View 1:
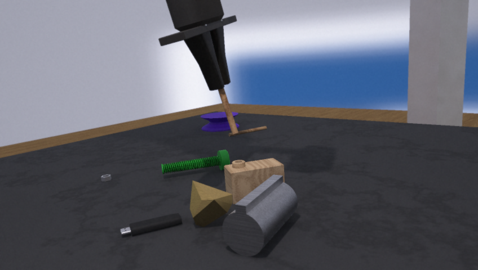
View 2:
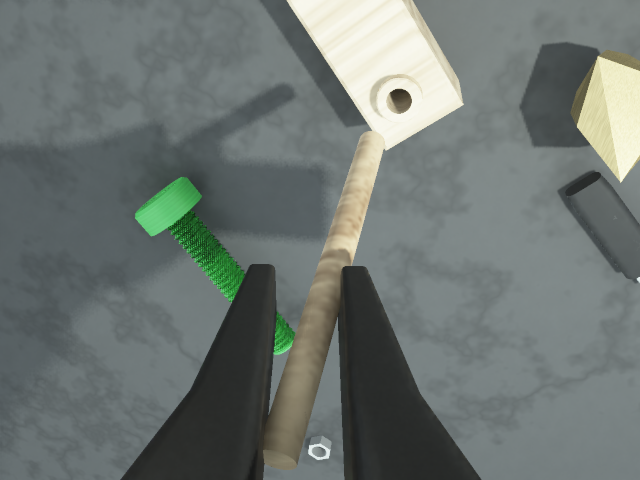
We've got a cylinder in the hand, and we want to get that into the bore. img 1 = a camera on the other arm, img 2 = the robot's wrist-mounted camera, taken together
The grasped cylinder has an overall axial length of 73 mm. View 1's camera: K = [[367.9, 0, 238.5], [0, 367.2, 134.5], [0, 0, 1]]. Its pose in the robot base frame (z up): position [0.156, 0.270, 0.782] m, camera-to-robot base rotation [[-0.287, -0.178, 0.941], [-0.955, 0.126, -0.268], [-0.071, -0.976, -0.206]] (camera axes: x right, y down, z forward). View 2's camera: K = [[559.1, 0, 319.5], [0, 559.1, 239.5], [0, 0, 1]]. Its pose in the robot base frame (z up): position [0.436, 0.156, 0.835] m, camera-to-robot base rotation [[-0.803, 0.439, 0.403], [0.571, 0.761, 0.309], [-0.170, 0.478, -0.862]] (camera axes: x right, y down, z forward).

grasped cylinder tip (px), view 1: (235, 133)
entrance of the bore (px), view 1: (238, 161)
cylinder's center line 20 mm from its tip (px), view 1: (228, 112)
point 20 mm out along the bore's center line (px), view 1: (236, 140)
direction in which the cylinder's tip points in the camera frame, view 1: [0.31, 0.95, 0.04]
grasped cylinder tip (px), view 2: (372, 141)
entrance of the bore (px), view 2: (399, 101)
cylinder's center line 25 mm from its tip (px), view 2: (349, 217)
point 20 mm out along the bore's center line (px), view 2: (394, 124)
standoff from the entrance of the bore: 25 mm
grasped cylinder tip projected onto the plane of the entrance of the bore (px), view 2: (380, 110)
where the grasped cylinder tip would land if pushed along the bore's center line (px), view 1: (237, 160)
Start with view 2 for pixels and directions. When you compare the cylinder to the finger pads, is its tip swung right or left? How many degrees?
14 deg right
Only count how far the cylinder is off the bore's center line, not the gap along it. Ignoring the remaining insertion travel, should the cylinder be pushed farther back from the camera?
No.
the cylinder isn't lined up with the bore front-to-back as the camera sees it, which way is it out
back, away from the camera
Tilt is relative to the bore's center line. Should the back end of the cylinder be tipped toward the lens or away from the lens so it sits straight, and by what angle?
Toward the lens, 17°
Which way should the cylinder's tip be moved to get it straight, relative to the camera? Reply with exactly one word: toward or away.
away
